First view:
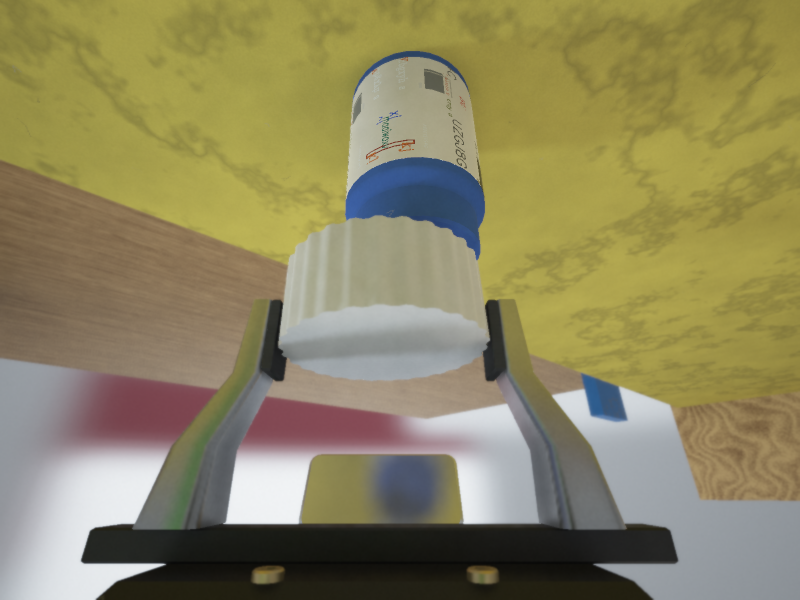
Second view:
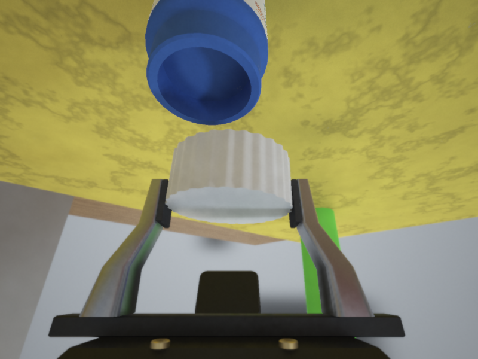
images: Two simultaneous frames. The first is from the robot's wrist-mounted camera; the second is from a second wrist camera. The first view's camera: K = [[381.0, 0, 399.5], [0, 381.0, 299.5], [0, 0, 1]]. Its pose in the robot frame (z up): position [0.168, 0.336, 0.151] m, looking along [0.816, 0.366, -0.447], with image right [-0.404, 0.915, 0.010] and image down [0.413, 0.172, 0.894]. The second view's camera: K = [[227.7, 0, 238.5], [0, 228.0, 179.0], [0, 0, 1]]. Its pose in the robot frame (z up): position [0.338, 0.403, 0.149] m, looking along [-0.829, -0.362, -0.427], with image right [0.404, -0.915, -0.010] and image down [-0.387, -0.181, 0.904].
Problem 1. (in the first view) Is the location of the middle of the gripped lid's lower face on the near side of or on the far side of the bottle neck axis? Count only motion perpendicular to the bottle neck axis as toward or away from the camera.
Near side

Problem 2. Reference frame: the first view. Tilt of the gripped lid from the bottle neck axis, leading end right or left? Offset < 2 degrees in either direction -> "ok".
ok

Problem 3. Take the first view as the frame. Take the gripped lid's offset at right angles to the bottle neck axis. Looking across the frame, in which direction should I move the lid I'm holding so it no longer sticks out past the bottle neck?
To the right.

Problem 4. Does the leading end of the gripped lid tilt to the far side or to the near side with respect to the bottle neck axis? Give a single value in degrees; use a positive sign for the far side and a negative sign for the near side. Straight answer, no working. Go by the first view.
1.5

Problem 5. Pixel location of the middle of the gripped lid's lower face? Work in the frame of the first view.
[384, 277]

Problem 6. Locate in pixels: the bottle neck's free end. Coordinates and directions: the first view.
[416, 258]

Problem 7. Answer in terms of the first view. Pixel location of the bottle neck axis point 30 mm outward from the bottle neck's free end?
[419, 338]

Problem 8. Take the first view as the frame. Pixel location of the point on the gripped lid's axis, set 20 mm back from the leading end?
[385, 344]

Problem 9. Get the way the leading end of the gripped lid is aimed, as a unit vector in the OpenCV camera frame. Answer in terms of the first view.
[-0.03, -0.88, 0.47]

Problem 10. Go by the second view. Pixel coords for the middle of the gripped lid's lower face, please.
[231, 163]

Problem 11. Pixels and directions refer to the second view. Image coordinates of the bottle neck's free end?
[205, 90]

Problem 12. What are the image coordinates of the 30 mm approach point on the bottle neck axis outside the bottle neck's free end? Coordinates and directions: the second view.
[199, 154]

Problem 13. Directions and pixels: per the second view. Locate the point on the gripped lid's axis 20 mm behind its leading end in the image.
[229, 205]

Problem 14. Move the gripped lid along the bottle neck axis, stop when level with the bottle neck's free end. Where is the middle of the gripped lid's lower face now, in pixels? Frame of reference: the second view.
[232, 126]

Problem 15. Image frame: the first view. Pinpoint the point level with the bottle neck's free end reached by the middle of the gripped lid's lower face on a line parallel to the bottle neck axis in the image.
[384, 217]

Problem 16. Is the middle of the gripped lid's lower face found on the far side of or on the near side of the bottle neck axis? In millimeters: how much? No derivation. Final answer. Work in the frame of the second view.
Far side, 21.4 mm

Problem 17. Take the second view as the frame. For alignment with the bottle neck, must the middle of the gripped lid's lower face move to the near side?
Yes
